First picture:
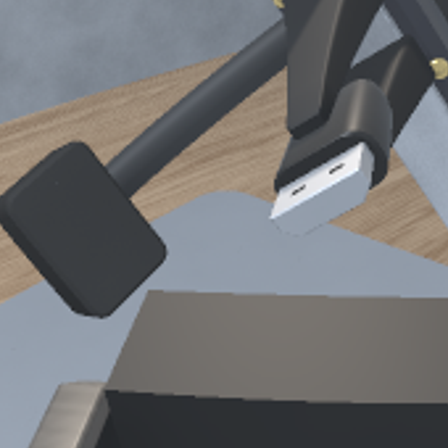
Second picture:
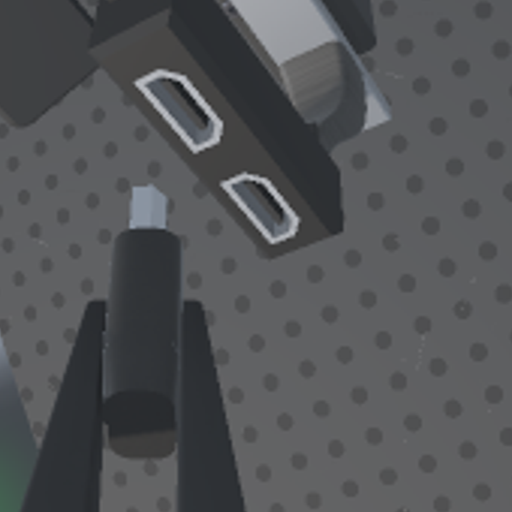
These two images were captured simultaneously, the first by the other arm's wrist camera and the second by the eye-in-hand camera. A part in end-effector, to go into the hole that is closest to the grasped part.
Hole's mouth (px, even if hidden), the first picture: (302, 338)
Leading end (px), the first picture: (323, 207)
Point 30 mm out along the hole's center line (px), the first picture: (326, 204)
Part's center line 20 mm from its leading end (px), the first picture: (337, 147)
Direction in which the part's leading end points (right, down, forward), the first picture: [-0.01, 0.43, -0.90]
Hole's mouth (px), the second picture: (184, 109)
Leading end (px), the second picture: (151, 221)
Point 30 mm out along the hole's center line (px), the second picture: (170, 252)
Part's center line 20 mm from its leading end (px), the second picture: (145, 332)
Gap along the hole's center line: 21.6 mm
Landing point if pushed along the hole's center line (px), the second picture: (163, 122)
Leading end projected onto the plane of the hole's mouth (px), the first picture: (304, 307)
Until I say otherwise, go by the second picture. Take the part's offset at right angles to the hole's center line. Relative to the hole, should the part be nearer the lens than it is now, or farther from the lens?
Nearer
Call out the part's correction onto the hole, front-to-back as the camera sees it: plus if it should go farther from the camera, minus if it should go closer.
-3.0 mm
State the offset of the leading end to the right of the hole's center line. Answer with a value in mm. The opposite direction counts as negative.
-3.0
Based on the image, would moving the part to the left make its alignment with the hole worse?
Yes
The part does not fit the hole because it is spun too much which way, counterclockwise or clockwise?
clockwise
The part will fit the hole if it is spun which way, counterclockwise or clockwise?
counterclockwise
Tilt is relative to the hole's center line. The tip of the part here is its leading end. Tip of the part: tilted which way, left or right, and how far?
2° to the left
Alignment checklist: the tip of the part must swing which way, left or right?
right
